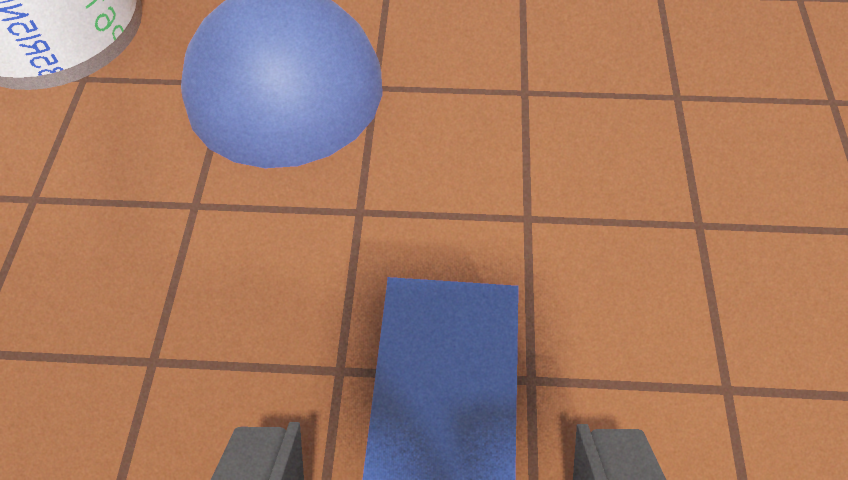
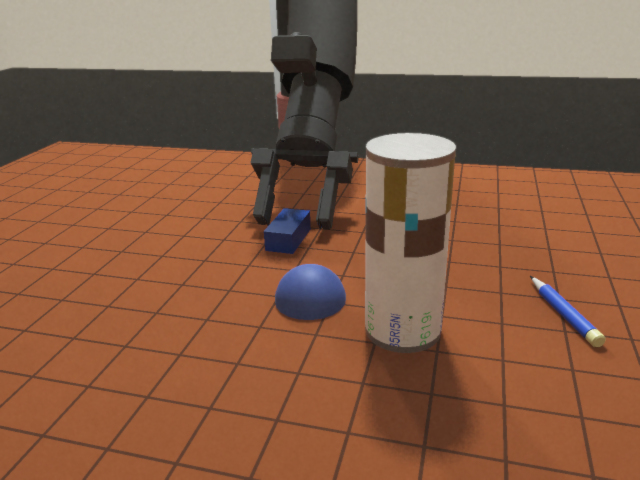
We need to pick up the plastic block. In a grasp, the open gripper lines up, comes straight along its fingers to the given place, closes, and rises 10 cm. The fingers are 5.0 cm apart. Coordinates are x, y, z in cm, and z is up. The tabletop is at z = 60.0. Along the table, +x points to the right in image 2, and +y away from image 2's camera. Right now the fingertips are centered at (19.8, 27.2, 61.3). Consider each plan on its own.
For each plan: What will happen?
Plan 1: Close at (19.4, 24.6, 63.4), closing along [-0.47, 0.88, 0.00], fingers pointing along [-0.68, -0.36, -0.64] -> The fingers miss it, and close on air.
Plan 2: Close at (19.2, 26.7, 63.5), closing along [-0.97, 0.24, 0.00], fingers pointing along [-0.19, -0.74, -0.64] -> The fingers miss it, and close on air.
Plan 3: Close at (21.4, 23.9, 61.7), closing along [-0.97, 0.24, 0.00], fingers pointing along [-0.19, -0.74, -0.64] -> A finger hits the plastic block on the way in.
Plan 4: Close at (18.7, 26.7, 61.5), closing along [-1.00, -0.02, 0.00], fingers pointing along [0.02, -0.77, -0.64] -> A finger hits the plastic block on the way in.
